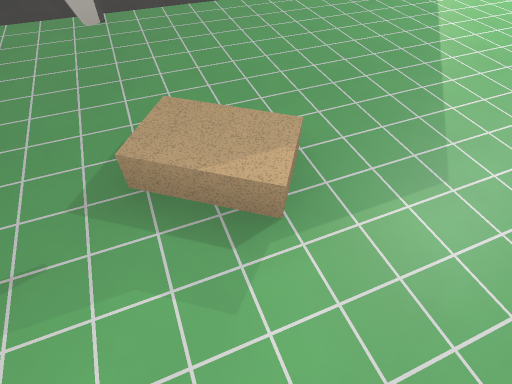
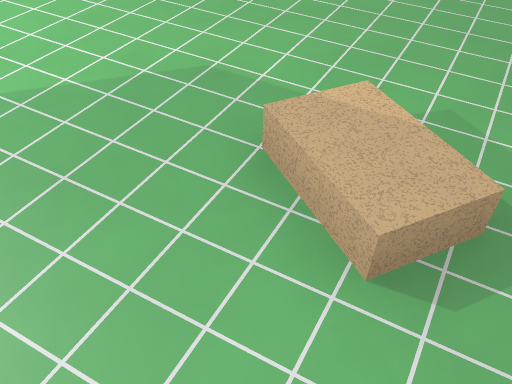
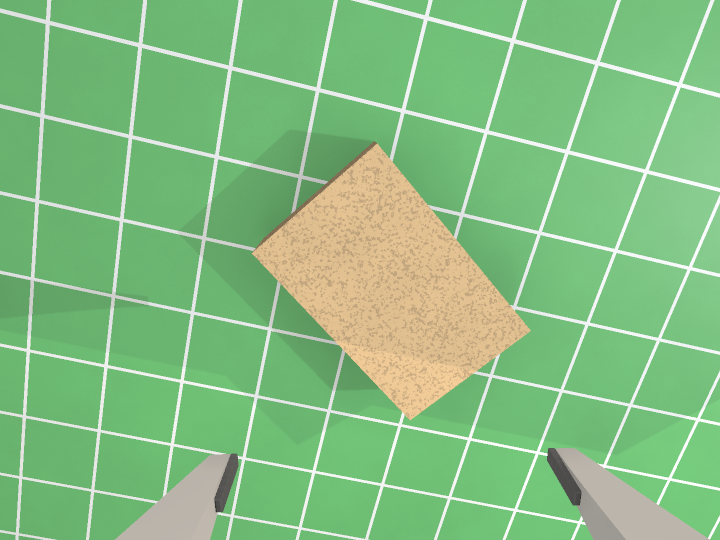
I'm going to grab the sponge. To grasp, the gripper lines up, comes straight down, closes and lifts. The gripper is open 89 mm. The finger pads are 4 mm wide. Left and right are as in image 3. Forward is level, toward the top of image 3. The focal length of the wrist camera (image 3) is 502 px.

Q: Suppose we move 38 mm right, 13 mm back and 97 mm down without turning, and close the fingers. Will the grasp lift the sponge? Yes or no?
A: No

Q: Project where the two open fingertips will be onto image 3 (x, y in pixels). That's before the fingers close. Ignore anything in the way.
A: (364, 352) and (549, 349)

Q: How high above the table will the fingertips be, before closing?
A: 21 mm

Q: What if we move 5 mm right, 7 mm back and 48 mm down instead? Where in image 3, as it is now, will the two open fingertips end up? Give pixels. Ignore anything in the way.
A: (280, 394) and (511, 391)

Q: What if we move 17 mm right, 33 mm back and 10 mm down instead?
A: (305, 527) and (578, 522)

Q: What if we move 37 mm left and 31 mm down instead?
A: (150, 402) and (407, 397)

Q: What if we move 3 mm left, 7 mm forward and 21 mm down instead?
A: (242, 399) and (515, 395)
